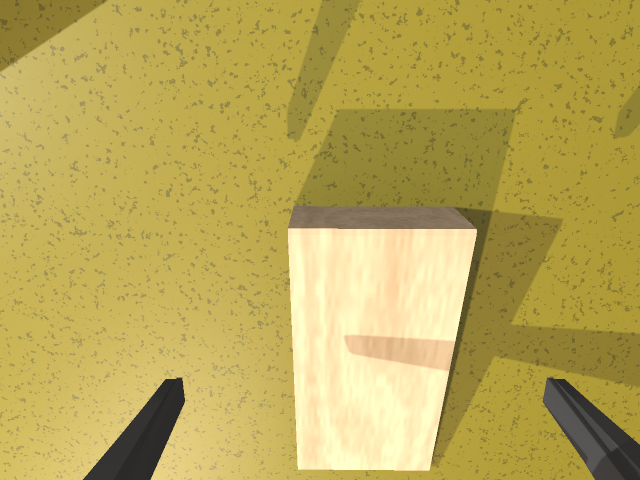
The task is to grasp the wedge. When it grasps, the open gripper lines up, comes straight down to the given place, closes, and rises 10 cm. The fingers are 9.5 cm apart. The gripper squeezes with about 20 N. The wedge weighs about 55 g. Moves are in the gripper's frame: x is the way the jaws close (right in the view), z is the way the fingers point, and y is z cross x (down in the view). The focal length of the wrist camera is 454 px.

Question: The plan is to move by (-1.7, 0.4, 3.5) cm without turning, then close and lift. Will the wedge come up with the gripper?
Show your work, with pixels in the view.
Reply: Open fingertips: (166, 332) and (445, 332)
Their height above the table: 1.6 cm
Way in: a finger hits the wedge at (451, 326).
Answer: No

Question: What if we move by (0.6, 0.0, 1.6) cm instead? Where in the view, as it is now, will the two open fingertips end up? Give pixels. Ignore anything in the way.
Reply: (219, 356) and (540, 355)

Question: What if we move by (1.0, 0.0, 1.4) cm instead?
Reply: (233, 358) and (557, 358)

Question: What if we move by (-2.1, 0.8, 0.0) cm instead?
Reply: (111, 414) and (462, 414)

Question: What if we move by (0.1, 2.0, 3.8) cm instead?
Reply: (223, 370) and (490, 370)

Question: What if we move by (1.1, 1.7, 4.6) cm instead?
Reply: (255, 350) and (511, 350)

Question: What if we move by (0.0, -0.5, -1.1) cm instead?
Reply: (167, 400) and (569, 401)
